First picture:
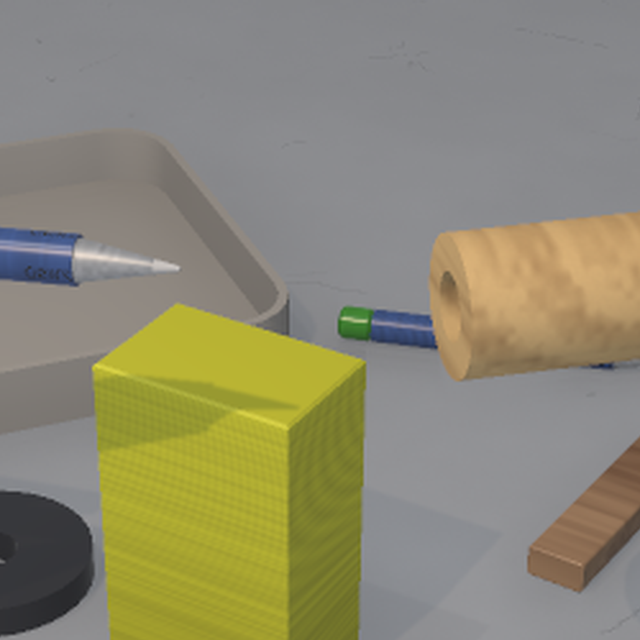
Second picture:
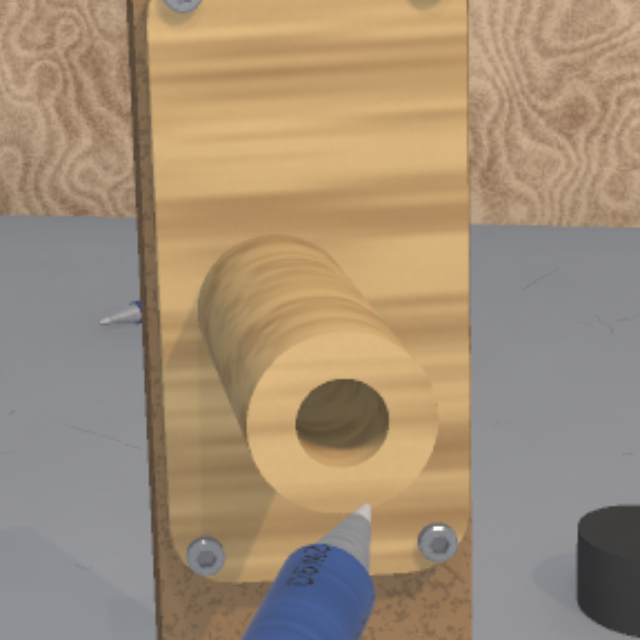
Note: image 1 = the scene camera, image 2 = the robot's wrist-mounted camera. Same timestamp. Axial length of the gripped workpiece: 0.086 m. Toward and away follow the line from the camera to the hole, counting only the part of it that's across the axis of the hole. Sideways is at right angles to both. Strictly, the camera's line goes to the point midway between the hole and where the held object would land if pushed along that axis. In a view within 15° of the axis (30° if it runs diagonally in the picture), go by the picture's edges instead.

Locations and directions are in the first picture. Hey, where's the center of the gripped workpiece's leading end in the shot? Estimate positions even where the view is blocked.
(180, 269)
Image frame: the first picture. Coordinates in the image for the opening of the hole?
(450, 307)
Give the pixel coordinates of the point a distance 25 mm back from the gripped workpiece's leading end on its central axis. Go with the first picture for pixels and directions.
(27, 255)
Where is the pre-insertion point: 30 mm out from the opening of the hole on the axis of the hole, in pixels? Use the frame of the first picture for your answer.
(268, 328)
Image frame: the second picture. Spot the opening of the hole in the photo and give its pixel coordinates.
(342, 423)
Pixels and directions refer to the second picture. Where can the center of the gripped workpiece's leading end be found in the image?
(366, 507)
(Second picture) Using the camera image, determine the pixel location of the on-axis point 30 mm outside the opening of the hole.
(405, 528)
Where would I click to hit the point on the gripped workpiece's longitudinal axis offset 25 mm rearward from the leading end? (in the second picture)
(302, 637)
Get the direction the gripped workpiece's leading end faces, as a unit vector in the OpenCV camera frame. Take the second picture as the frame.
[0.42, -0.21, 0.88]
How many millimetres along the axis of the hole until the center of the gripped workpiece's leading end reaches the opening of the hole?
43 mm
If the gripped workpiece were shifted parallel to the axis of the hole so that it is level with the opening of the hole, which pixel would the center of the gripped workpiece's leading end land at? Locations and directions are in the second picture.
(285, 362)
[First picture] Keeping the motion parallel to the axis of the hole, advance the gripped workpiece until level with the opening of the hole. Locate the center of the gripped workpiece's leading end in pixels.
(440, 241)
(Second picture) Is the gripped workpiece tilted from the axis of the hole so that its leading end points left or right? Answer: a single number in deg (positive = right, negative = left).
23
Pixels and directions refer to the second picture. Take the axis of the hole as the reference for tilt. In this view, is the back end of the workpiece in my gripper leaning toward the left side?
Yes
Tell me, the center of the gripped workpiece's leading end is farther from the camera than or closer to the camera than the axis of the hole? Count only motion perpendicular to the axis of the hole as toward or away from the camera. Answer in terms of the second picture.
Closer
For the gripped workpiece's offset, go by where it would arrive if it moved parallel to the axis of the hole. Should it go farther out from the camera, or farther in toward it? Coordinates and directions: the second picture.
Farther out from the camera, 11 mm.
